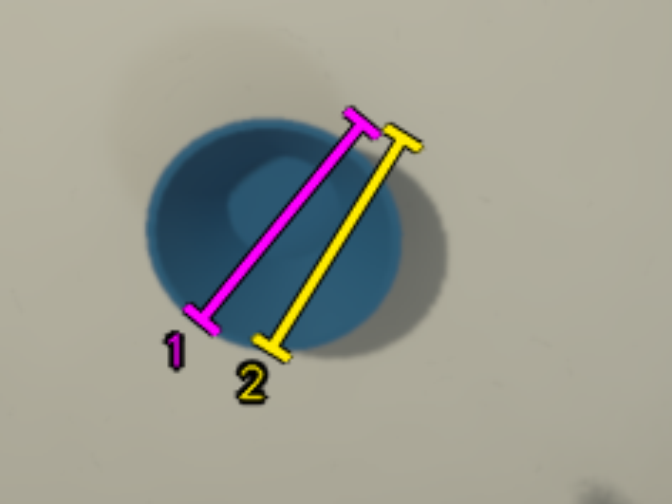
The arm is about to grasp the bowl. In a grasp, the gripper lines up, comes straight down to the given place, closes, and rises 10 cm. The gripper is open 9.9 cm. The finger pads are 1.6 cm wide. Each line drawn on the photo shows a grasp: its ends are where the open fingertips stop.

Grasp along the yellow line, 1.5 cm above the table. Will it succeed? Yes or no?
Yes
